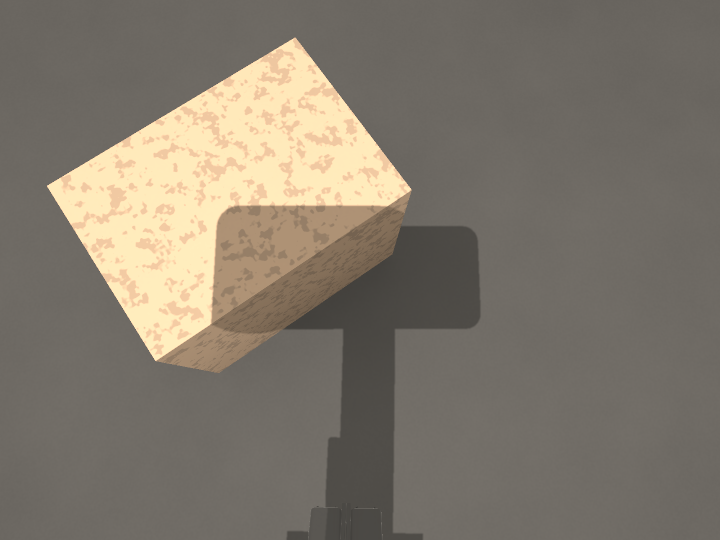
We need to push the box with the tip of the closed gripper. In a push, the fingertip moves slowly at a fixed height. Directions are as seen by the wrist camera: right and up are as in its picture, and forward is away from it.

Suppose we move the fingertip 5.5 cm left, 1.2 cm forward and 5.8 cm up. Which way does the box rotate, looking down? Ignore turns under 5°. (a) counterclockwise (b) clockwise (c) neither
b

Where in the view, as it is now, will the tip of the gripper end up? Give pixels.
(109, 254)
